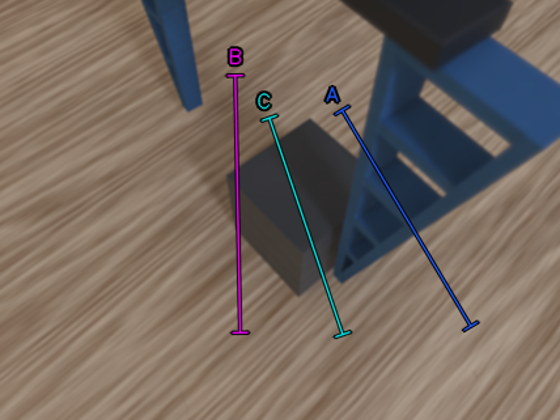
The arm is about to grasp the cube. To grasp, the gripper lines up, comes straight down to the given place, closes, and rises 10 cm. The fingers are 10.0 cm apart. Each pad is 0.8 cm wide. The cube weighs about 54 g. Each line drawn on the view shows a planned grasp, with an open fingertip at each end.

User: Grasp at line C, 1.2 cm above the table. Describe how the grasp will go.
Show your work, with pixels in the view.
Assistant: Open fingertips: [269, 118] and [342, 334]
Way in: clear.
The fingers overlap it by 2.7 cm from their tips.
Width at the pads: 4.6 cm
Once gripped, the pads press on it about 20° from head-on.
Weight: about 54 g
Center of mass: [304, 209], 0.0 cm horizontally from the middle of where it's gripped
The pads can hold that.
Answer: It's held firmly, and lifts cleanly.
